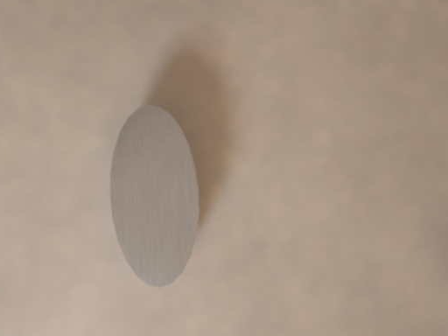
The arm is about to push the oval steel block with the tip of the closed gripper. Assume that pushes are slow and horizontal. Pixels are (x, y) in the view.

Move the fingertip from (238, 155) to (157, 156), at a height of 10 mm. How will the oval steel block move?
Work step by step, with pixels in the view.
In the view, it goes mostly left.
The center of mass is at (156, 191).
The push's line passes above the center of mass.
Pushing left, above the center of mass, turns it counterclockwise.
Answer: It slides, and turns counterclockwise by about 30° (seen from above).
